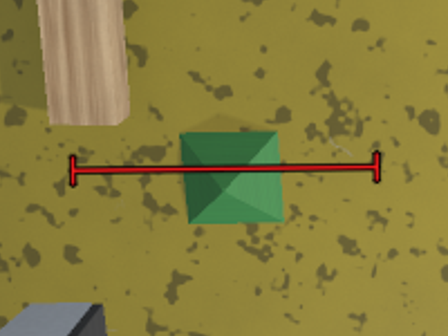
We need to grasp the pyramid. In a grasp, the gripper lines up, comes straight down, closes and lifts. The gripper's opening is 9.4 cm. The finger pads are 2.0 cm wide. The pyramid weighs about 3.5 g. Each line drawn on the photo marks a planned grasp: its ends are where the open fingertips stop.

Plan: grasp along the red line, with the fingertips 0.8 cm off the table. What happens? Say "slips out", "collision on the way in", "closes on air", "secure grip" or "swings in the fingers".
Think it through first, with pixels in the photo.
Open fingertips: [72, 170] and [376, 166]
Way in: clear.
The fingers overlap it by 0.4 cm from their tips.
They meet a corner or a slope.
That's too steep for friction to hold.
Answer: slips out
